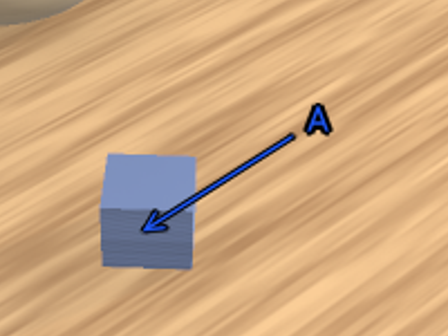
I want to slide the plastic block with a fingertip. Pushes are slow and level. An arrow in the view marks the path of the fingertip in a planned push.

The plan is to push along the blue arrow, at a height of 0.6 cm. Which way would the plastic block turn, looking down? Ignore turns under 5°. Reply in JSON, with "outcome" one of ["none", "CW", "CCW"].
{"outcome": "CW"}
